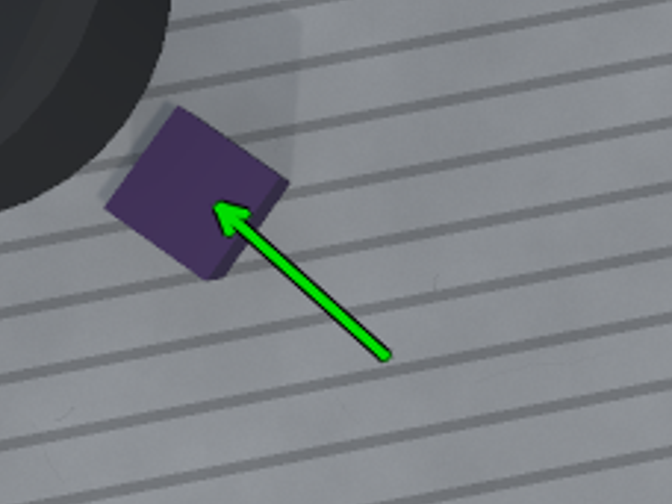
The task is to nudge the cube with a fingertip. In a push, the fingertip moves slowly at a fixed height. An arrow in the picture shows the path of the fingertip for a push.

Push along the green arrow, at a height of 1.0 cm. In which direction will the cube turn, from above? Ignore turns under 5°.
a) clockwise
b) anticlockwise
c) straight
c
